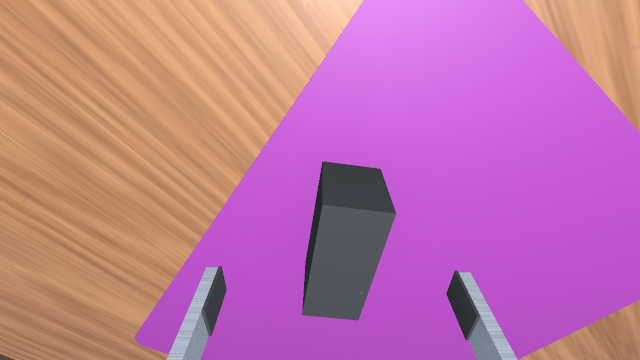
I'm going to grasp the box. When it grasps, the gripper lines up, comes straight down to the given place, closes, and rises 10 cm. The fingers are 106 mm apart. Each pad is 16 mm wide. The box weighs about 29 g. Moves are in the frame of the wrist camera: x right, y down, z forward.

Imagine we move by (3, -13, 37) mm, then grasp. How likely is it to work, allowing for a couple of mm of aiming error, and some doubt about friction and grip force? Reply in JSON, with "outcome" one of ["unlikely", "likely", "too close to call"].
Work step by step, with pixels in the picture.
Open fingertips: (249, 235) and (427, 238)
Their height above the table: 16 mm
Way in: clear.
The fingers overlap it by 26 mm from their tips.
Width at the pads: 35 mm
Once gripped, the pads press on it about 5° from head-on.
Weight: about 29 g
Center of mass: (340, 242), 0 mm horizontally from the middle of where it's gripped
The pads can hold that.
Answer: {"outcome": "likely"}

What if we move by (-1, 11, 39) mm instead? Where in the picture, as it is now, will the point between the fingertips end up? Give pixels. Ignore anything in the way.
(332, 277)

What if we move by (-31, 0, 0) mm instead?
(272, 280)

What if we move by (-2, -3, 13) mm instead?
(331, 266)
